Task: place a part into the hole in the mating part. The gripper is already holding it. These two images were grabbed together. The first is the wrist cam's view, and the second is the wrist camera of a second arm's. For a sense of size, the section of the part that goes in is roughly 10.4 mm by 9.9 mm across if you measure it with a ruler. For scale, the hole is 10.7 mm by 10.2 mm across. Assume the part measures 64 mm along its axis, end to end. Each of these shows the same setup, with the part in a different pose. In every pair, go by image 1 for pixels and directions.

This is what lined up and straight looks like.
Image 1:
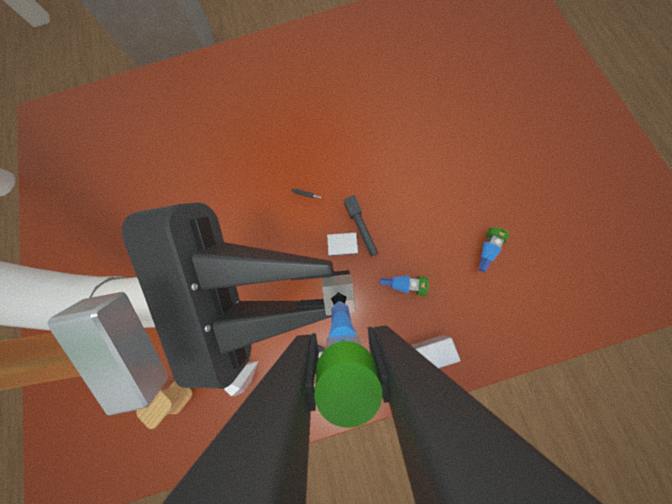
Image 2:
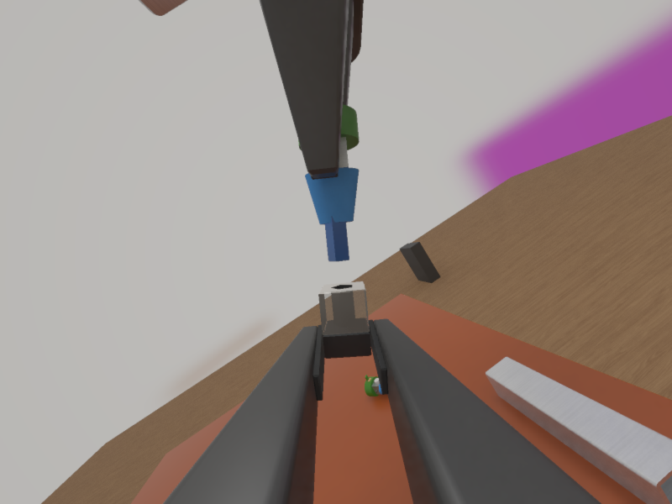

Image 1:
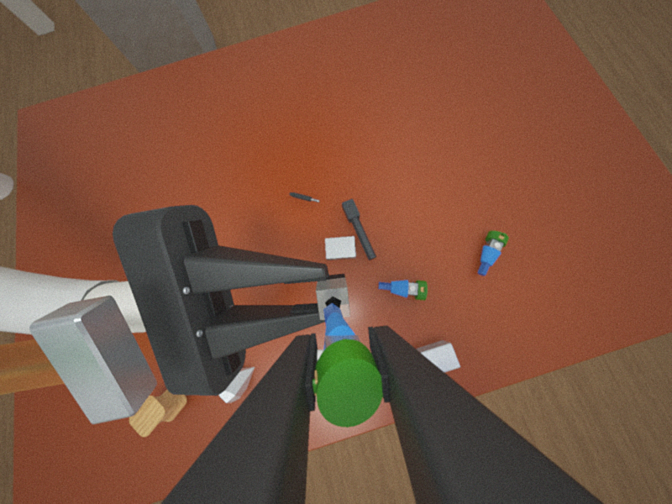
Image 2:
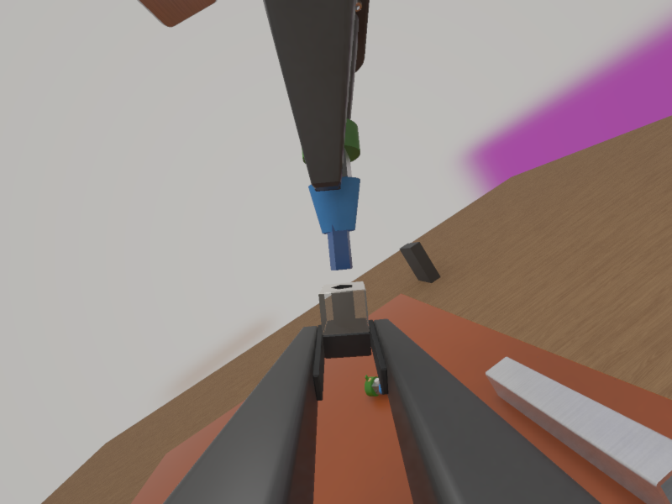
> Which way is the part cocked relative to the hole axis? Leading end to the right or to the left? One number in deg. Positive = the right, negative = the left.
-5
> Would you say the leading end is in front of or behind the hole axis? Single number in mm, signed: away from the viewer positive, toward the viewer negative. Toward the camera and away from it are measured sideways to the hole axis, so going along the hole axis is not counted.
+0.8
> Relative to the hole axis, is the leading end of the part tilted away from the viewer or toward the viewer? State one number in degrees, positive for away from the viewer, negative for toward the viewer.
+1

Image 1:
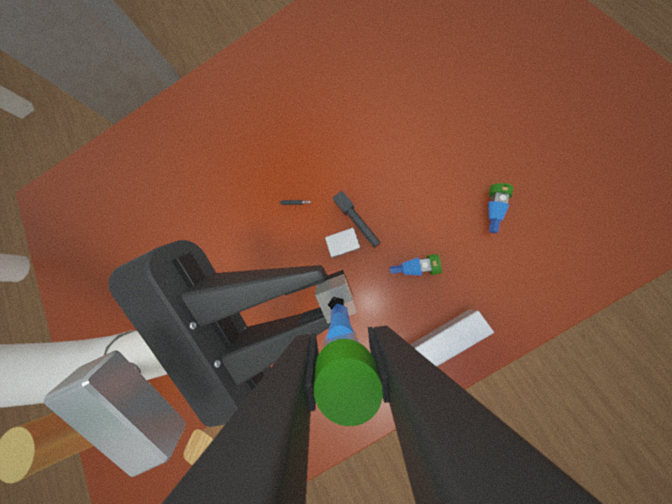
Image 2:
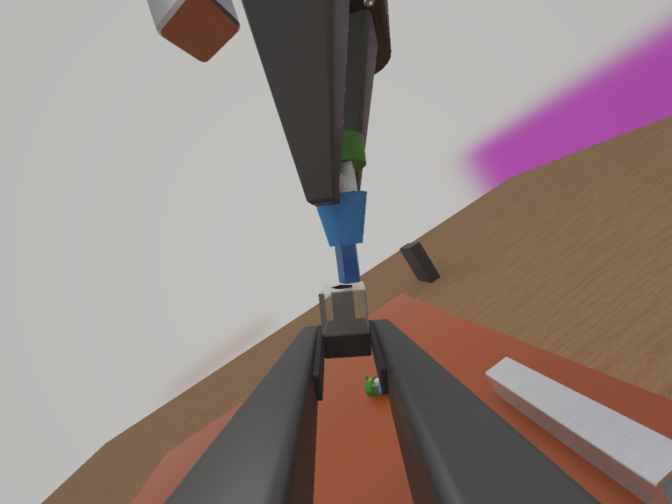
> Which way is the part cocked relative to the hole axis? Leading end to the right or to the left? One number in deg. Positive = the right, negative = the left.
0
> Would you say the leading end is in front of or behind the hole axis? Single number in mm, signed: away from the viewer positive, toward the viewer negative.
+3.7
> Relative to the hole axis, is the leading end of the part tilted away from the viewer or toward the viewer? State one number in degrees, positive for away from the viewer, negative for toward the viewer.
+2
